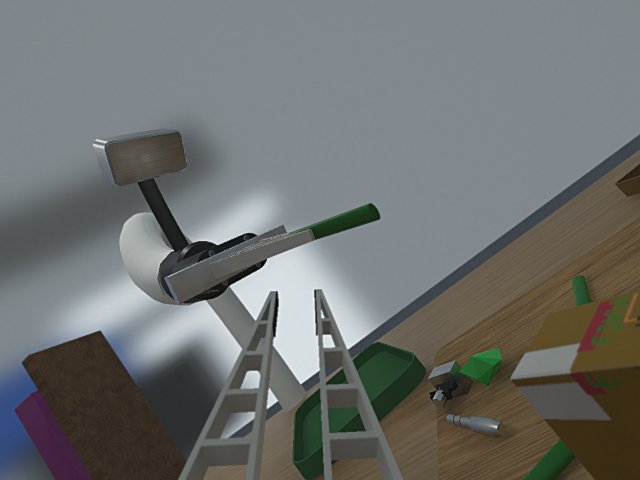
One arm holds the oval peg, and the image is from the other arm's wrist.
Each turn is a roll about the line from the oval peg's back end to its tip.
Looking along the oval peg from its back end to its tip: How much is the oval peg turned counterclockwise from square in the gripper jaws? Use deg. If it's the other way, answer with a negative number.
-27.0
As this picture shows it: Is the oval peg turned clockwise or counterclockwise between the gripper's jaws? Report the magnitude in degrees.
Counterclockwise, 27.0 degrees
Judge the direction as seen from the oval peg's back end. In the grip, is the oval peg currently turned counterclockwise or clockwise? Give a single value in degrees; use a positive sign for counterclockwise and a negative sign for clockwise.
-27.0
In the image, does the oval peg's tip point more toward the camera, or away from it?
Toward
